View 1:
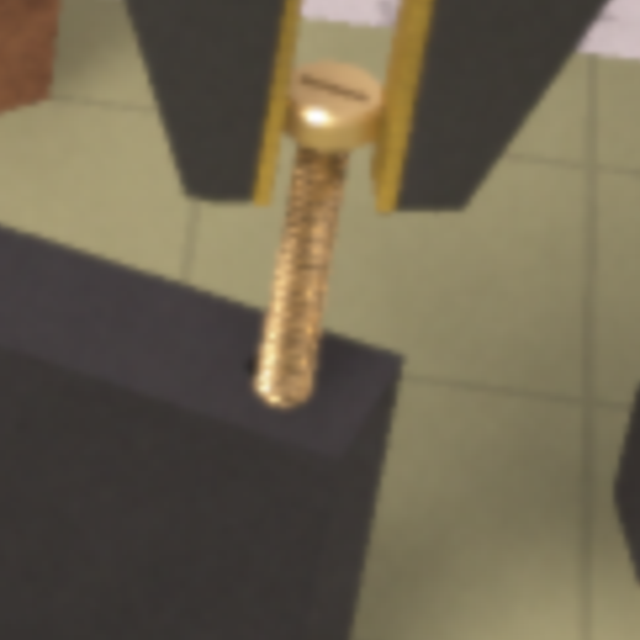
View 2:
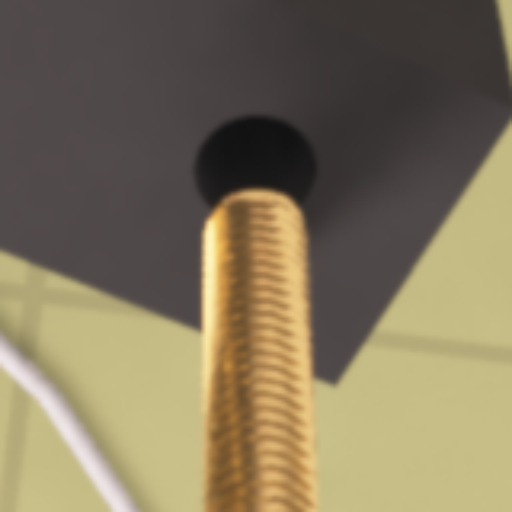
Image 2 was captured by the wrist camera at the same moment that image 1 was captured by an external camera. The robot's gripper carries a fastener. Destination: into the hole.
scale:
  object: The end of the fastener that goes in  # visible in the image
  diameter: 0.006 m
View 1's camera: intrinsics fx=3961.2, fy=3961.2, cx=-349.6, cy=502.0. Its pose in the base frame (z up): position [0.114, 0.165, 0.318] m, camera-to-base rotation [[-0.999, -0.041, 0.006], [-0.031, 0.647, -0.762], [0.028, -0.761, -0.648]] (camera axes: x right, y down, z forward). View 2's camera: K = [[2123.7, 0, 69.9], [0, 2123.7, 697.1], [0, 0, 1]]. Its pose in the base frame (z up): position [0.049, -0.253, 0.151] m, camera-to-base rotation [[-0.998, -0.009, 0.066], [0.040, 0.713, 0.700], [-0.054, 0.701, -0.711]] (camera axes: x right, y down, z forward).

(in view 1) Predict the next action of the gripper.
Move the fastener 0.9 mm to the left and 3.8 mm further from the camera. Then push it straight in.
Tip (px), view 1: (282, 390)
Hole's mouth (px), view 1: (278, 370)
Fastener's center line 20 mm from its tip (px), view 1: (306, 247)
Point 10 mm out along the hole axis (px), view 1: (289, 299)
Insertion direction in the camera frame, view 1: [-0.03, 0.76, 0.65]
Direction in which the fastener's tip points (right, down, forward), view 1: [-0.03, 0.76, 0.65]
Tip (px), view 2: (256, 230)
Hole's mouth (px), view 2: (255, 170)
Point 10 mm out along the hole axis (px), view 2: (256, 266)
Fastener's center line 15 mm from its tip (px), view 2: (258, 380)
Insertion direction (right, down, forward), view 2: [0.05, -0.70, 0.71]
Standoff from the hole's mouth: 0.1 mm
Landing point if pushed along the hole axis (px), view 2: (256, 228)
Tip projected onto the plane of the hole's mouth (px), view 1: (282, 391)
